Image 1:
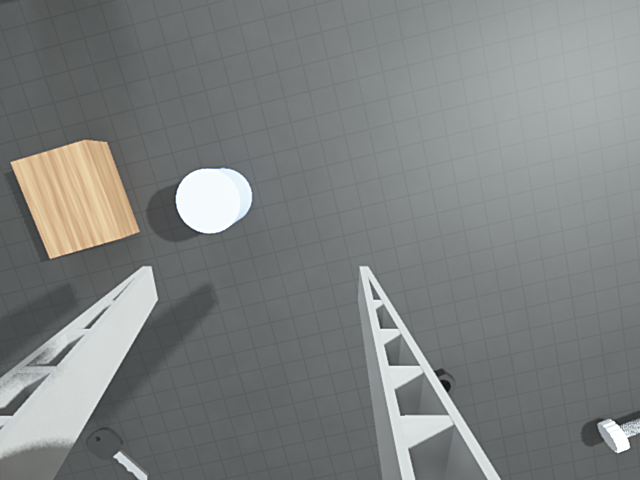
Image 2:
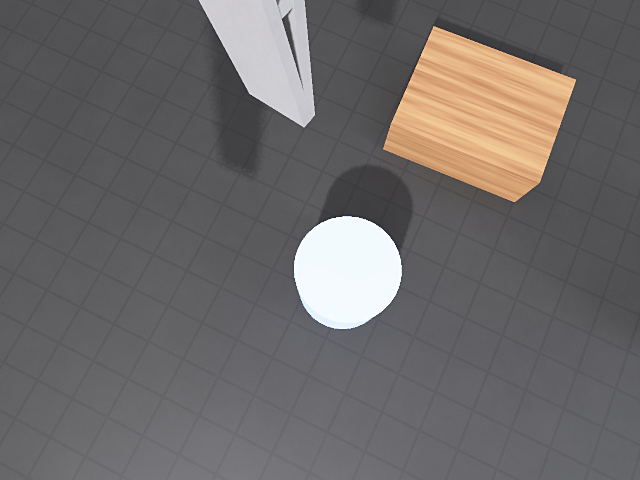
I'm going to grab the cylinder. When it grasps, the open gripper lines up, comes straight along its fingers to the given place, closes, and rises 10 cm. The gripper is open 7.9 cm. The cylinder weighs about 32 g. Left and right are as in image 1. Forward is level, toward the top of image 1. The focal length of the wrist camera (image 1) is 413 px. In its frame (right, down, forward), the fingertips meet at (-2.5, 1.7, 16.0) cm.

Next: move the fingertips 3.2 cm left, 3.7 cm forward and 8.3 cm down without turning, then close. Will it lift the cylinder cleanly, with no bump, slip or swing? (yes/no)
yes
